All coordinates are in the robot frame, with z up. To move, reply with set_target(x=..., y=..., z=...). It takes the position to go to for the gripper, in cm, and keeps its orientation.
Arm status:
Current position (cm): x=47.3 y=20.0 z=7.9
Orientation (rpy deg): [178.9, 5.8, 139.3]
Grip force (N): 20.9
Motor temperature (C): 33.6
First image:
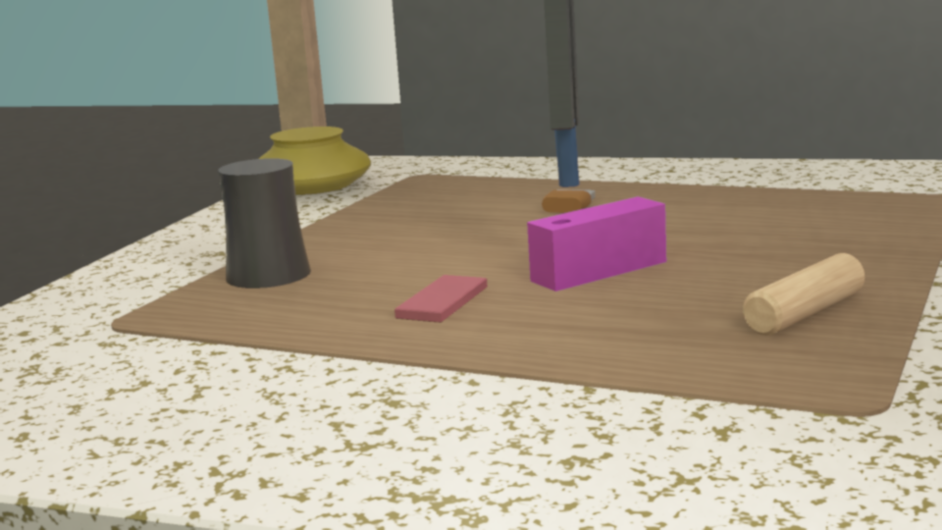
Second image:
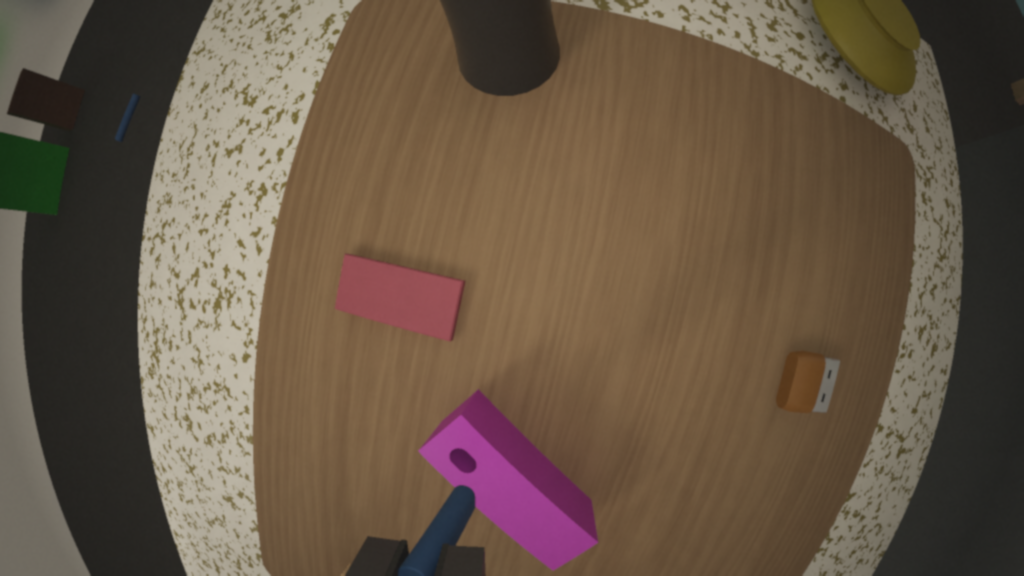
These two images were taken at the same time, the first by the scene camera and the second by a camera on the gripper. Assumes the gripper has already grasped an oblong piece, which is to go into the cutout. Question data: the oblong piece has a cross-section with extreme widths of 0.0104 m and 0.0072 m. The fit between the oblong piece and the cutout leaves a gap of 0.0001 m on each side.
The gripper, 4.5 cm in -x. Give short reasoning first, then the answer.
Now at x=47.3 y=20.0 z=7.9
Move by x=-4.5 y=0.0 z=0.0
x: 47.3 - 4.5 = 42.8
y: 20.0 + 0.0 = 20.0
z: 7.9 + 0.0 = 7.9
Final answer: set_target(x=42.8, y=20.0, z=7.9)
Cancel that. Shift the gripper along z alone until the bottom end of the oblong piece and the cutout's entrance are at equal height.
set_target(x=47.3, y=20.0, z=6.1)
